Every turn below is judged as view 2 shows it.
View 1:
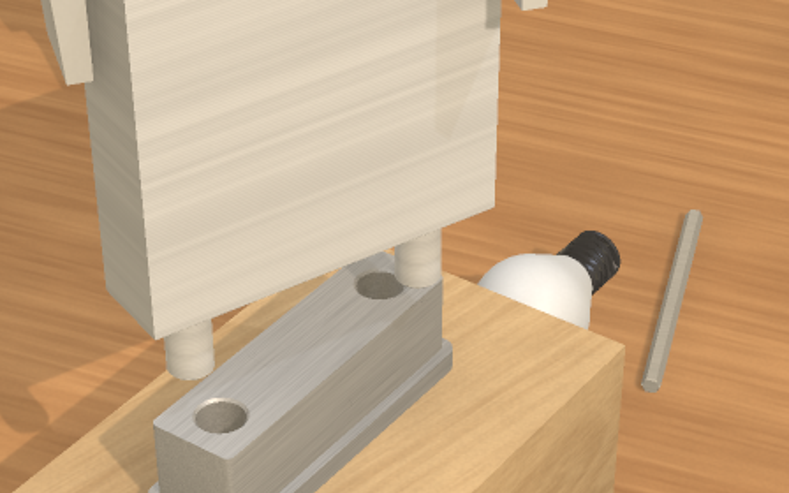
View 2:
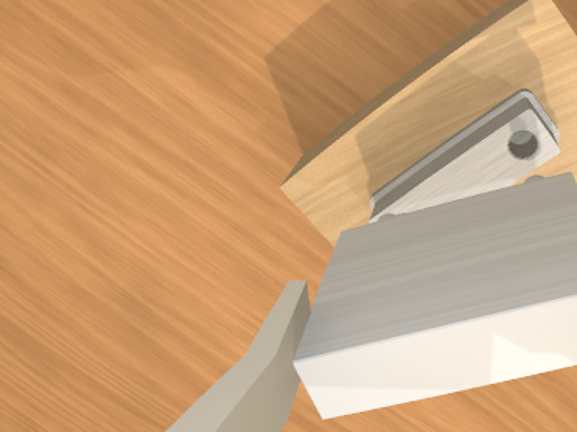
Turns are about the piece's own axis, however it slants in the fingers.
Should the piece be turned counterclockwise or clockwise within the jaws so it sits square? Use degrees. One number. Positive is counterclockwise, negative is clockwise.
-17
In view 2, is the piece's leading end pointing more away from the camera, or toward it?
away
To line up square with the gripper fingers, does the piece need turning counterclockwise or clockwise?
clockwise
